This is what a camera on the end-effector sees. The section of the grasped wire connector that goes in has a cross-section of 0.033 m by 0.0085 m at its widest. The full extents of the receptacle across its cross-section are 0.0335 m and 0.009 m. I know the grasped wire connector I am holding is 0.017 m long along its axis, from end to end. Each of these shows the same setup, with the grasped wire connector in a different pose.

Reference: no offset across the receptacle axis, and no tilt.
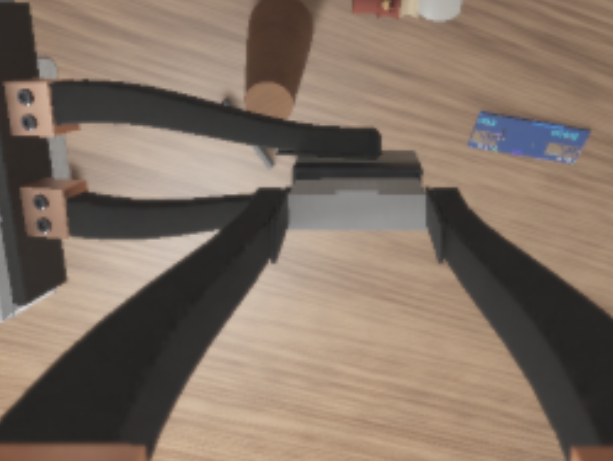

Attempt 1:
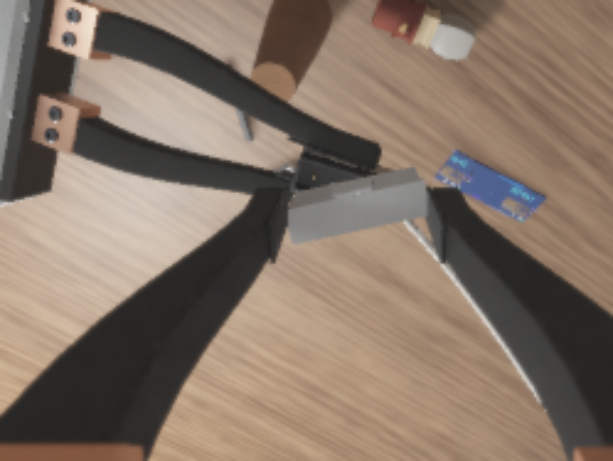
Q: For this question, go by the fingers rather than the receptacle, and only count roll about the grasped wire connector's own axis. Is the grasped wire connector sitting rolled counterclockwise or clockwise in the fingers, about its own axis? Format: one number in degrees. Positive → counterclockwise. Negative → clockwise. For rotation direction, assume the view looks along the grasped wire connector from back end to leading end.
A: 13
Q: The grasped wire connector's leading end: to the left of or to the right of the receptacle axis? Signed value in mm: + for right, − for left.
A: 2.1
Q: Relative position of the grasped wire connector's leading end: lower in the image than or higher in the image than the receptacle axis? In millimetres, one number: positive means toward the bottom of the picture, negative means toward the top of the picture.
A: -6.5
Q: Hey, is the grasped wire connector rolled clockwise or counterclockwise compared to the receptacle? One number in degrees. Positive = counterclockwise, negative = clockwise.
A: 30
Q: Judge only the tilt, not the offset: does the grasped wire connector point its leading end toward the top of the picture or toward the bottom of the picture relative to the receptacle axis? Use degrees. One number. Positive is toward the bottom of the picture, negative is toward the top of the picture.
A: 0
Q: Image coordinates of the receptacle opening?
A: (350, 190)
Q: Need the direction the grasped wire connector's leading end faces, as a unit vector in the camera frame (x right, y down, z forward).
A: [0.01, -0.29, 0.96]

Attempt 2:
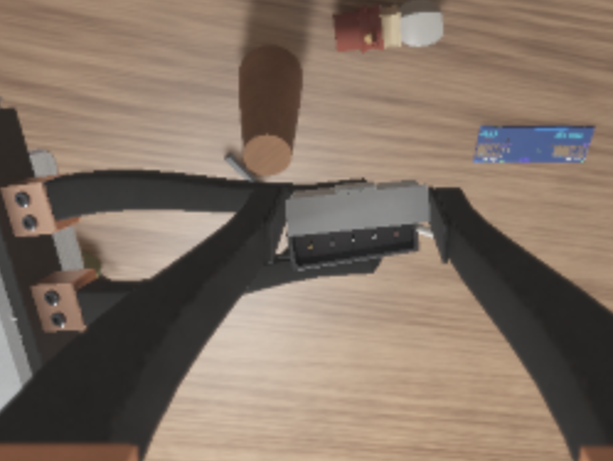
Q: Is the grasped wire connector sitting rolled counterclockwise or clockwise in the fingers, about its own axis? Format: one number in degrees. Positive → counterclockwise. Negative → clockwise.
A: 6
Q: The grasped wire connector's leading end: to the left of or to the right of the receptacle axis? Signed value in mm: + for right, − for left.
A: 0.9
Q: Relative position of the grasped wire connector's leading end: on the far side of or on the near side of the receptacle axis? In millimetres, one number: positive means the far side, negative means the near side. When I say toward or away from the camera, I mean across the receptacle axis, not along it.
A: -12.5
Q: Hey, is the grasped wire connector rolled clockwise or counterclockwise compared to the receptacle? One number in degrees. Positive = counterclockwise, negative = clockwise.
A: -4
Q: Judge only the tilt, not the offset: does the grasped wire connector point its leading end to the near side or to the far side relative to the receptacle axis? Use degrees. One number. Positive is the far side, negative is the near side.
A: 6
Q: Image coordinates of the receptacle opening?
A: (353, 242)
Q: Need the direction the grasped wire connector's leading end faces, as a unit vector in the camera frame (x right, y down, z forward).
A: [-0.01, -0.15, 0.99]

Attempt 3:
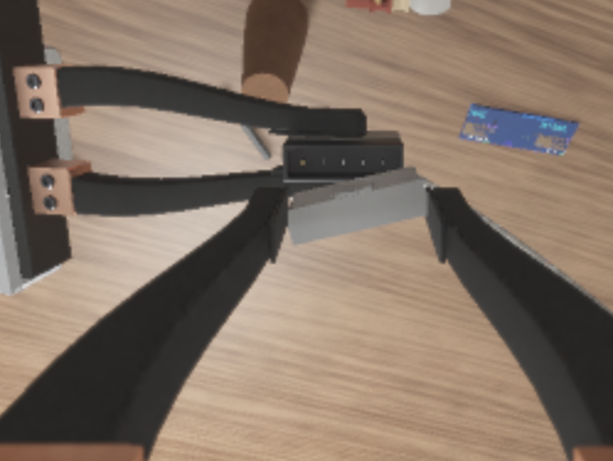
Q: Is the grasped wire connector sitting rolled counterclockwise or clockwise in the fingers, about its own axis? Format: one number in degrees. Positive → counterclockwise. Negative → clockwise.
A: 13
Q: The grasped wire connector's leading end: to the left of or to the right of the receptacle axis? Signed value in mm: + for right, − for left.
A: 4.2
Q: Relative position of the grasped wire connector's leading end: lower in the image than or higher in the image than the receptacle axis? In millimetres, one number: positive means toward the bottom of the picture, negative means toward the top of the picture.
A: 3.4
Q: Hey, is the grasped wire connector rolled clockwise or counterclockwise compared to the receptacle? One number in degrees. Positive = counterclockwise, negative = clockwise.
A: 13
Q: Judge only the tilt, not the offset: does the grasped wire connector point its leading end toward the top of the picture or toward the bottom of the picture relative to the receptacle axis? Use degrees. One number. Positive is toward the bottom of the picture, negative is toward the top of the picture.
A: 0
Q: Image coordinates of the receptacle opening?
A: (343, 163)
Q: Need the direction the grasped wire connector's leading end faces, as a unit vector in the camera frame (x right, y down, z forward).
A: [0.01, -0.29, 0.96]

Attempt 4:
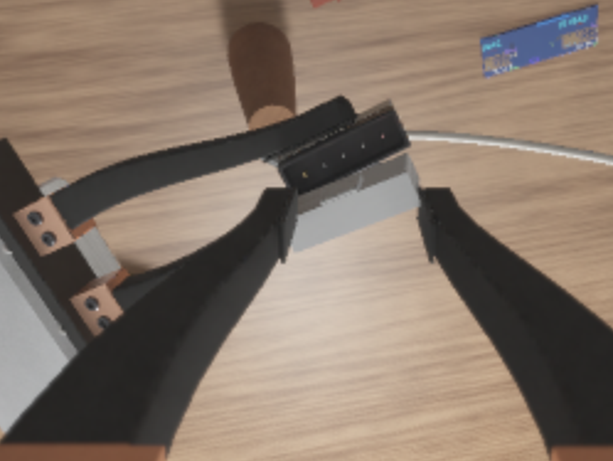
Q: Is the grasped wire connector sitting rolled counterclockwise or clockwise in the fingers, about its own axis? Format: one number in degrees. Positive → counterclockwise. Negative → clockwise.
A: 25
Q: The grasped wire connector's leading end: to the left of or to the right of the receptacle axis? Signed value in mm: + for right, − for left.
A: 3.7
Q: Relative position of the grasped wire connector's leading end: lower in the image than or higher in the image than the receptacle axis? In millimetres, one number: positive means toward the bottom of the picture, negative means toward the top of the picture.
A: 7.2
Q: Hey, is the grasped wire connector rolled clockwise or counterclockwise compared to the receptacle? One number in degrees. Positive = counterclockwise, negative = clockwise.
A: -1
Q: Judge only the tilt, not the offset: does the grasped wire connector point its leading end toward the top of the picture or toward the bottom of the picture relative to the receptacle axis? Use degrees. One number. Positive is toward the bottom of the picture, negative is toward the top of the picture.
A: -7
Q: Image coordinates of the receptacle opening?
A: (343, 157)
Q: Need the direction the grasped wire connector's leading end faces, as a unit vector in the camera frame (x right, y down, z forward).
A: [0.14, -0.40, 0.91]

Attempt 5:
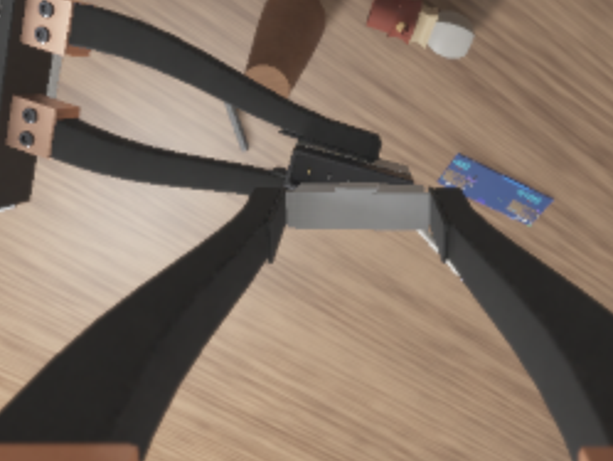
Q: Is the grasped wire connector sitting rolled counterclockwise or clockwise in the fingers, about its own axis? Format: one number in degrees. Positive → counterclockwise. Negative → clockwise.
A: 0
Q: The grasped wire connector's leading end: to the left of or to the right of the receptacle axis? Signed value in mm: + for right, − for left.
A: 3.3
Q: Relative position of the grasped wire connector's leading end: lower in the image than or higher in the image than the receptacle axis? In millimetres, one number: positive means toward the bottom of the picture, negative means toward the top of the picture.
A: 1.1
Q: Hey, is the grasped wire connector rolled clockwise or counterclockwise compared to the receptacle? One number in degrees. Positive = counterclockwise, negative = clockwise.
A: 16
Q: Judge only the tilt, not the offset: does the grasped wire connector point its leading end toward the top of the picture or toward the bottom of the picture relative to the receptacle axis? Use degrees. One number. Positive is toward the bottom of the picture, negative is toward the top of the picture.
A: 5
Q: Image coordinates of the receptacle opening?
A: (349, 184)
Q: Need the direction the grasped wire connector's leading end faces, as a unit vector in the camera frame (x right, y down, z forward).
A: [0.08, -0.18, 0.98]

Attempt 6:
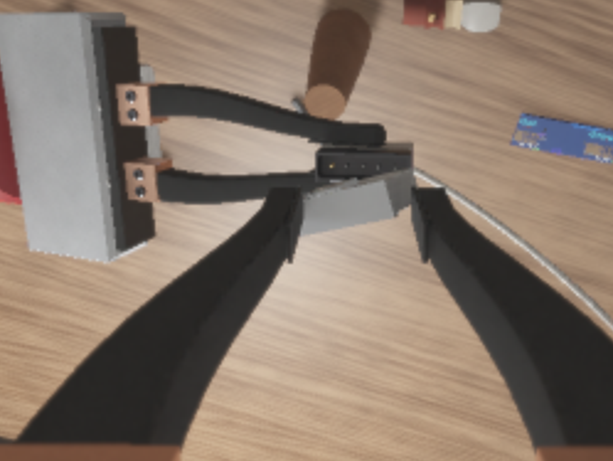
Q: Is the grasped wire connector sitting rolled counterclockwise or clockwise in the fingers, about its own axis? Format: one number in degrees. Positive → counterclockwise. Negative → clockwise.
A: 19
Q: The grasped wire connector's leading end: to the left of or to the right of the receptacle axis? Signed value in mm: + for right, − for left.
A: 9.2
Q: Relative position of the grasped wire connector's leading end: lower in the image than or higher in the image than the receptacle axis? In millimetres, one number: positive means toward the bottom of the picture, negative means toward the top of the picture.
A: -9.3
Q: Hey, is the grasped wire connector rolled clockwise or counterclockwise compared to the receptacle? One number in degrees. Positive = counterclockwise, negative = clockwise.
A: 19
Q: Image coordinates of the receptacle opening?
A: (362, 168)
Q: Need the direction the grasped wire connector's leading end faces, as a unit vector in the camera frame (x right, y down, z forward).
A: [0.51, -0.26, 0.82]

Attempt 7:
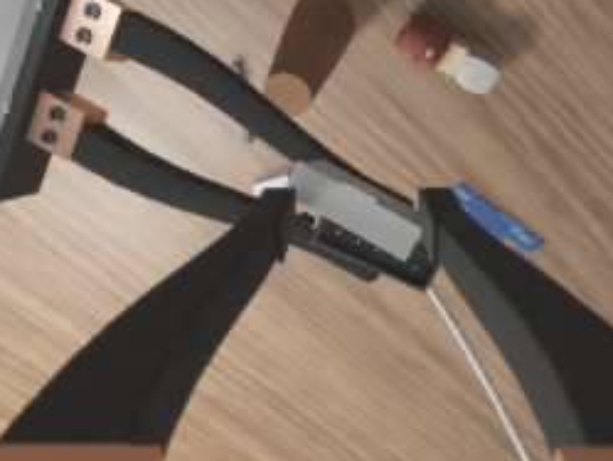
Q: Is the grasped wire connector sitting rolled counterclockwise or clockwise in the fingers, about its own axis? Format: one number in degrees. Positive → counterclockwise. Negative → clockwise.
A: -27
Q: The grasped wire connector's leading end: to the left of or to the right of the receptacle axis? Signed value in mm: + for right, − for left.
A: -1.8
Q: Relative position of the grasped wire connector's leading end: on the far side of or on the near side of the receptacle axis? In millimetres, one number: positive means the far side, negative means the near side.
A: -16.3
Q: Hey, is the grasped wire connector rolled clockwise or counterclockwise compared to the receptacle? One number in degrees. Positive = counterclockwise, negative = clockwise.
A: 0
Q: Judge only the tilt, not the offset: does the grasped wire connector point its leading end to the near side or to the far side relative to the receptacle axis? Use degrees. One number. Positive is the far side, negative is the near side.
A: 9
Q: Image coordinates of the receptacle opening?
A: (377, 251)
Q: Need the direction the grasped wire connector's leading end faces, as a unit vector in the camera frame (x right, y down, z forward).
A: [0.27, -0.15, 0.95]
